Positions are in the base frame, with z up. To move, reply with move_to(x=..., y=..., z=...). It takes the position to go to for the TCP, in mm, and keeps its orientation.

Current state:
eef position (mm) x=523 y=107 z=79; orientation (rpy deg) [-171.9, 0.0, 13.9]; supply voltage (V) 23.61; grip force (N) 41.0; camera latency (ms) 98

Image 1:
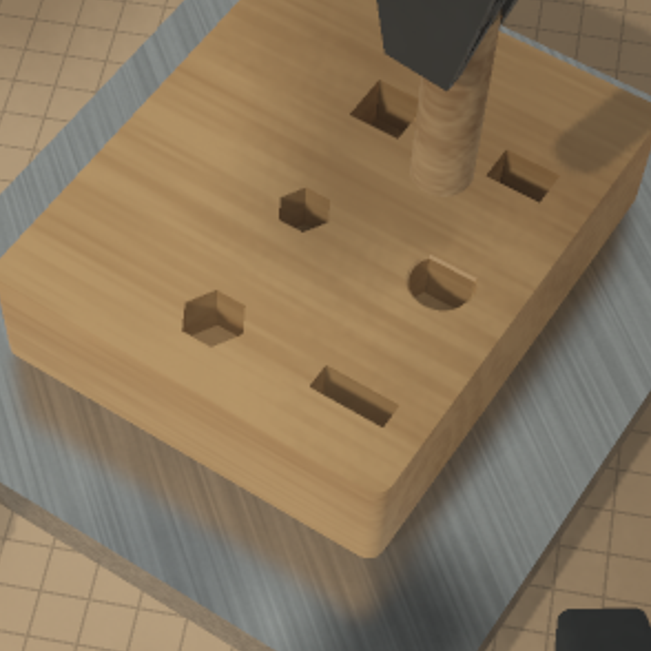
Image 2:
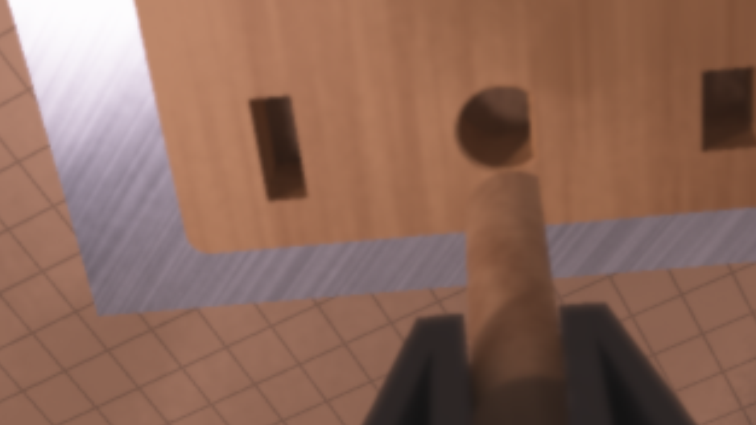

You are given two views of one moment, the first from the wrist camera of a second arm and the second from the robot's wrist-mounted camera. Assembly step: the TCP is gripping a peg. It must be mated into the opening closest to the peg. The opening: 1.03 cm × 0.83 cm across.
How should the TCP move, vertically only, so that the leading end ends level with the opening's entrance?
move_to(x=523, y=107, z=55)
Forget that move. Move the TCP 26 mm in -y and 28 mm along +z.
move_to(x=523, y=81, z=107)
